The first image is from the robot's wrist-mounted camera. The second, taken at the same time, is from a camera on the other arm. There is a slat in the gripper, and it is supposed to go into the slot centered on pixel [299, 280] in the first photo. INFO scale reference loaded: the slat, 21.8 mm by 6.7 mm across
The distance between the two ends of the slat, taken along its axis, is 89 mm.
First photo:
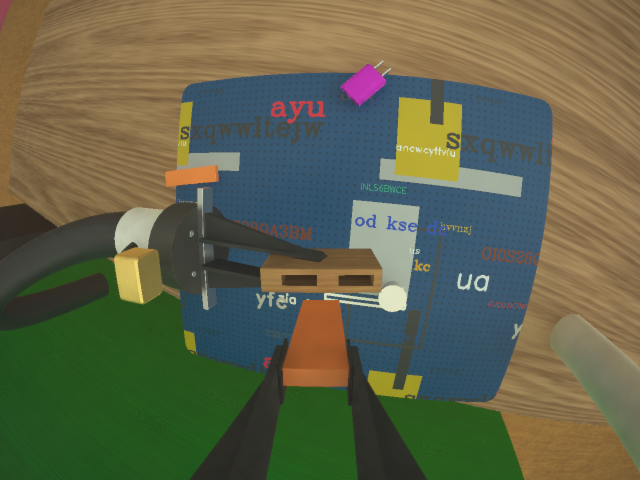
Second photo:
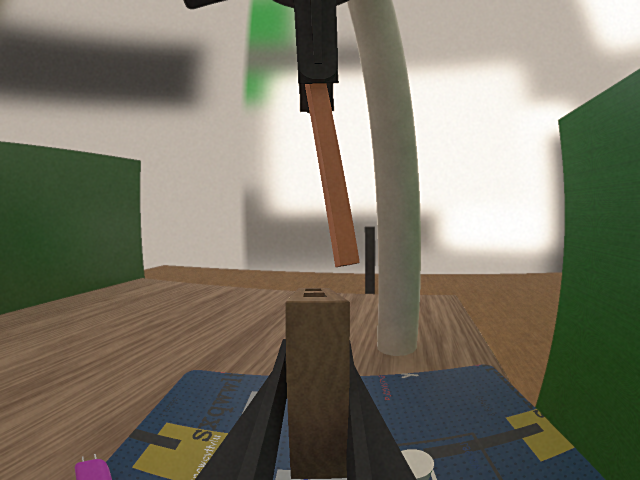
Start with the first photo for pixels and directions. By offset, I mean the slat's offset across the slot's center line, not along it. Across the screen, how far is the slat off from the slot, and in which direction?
15.5 mm to the right

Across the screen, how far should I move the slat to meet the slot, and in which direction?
15.5 mm to the left

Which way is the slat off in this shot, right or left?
It's off to the right.

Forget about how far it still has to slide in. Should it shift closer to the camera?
Yes

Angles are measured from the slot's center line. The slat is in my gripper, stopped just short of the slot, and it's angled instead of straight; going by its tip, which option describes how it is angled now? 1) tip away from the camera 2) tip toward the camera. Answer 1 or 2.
1

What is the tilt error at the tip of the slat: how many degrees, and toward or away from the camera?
8° away from the camera
